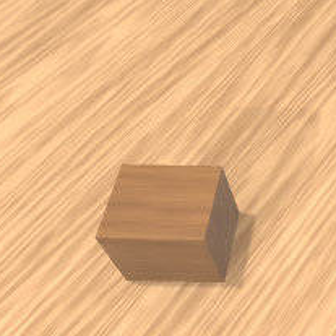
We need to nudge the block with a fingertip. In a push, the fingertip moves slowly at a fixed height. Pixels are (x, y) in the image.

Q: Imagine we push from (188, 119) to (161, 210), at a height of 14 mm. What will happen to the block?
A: It slides, and turns counterclockwise by about 10° (seen from above).
